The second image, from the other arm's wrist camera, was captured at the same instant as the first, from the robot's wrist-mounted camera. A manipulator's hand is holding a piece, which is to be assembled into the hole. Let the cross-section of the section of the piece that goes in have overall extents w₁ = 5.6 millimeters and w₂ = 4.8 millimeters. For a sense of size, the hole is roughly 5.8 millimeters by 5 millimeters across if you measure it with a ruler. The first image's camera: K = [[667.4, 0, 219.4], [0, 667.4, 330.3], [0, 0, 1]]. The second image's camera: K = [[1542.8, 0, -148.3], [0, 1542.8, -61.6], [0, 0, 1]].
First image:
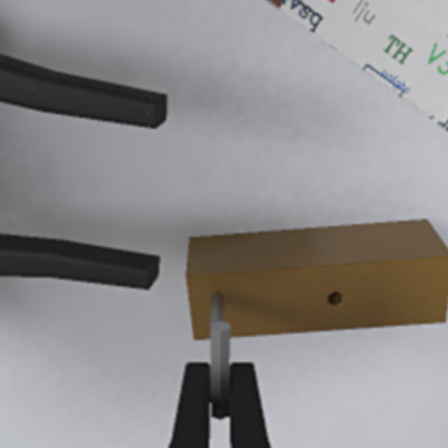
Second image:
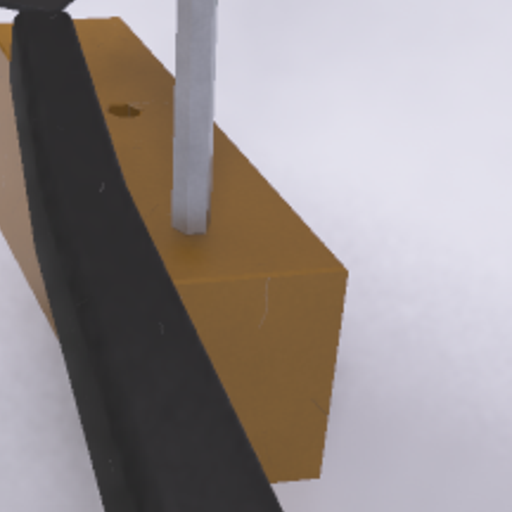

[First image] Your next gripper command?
Swing the piece's back end 3° away from the viewer, pivoting on its tip. Twist it 5° anticlockwise, as seen from its back end. Move the piece 0.041 m to the right and 0.009 m away from the viewer. Then slide it straight in.
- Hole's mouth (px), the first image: [335, 299]
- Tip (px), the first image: [217, 297]
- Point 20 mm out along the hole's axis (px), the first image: [344, 328]
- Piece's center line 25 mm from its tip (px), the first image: [218, 330]
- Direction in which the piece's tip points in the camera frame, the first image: [-0.02, -0.47, 0.88]
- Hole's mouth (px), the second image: [124, 109]
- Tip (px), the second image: [191, 227]
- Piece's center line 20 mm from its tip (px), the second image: [194, 96]
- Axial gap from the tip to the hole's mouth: 0.002 m
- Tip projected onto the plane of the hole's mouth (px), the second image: [189, 239]
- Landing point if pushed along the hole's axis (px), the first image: [217, 295]
